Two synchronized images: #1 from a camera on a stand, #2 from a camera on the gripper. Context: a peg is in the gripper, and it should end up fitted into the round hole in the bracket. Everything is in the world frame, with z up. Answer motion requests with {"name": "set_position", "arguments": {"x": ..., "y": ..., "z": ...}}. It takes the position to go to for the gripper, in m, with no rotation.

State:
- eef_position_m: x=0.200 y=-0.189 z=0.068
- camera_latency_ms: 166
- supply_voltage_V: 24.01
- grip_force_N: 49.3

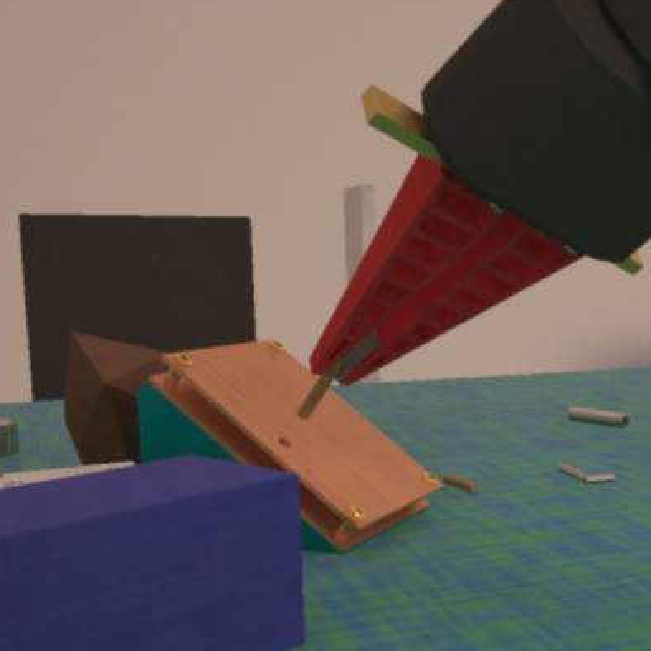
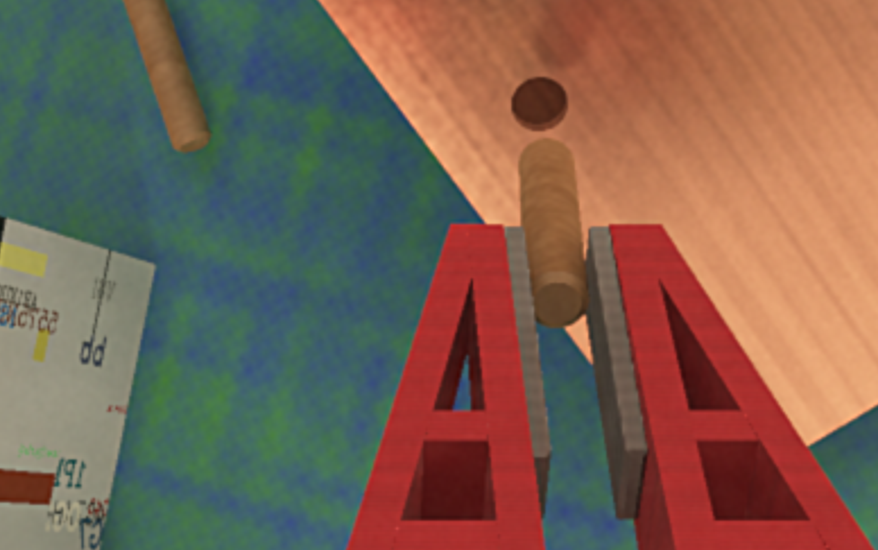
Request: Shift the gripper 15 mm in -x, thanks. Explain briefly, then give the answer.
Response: Now at x=0.200 y=-0.189 z=0.068
Move by x=-0.015 y=0.000 z=0.000
x: 0.200 - 0.015 = 0.185
y: -0.189 + 0.000 = -0.189
z: 0.068 + 0.000 = 0.068
So: {"name": "set_position", "arguments": {"x": 0.185, "y": -0.189, "z": 0.068}}
